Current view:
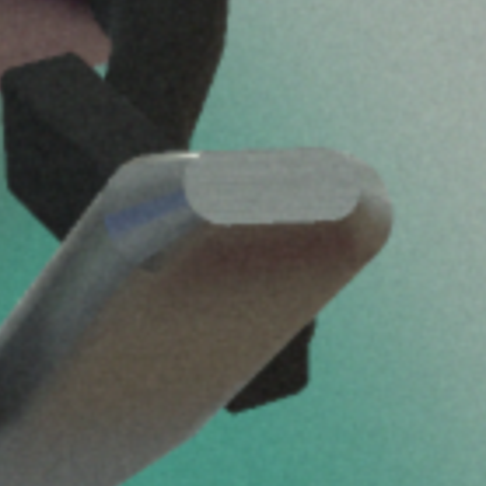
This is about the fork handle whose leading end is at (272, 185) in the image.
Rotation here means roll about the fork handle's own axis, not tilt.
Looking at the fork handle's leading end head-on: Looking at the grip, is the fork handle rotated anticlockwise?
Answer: no
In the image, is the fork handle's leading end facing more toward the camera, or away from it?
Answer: toward
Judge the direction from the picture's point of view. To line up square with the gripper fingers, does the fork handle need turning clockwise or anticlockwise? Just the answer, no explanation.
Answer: anticlockwise
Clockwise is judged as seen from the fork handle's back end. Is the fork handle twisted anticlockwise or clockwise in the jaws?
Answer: anticlockwise
